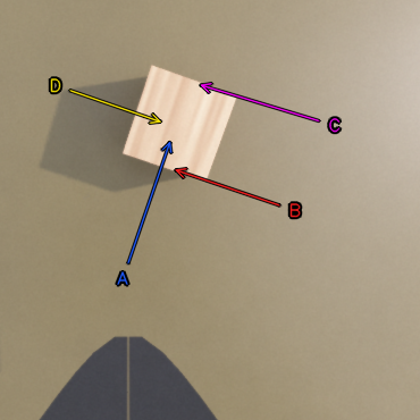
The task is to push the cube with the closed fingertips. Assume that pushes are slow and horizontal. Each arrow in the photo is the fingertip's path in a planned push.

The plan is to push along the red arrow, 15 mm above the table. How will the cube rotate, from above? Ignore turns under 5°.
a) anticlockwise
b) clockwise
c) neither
b
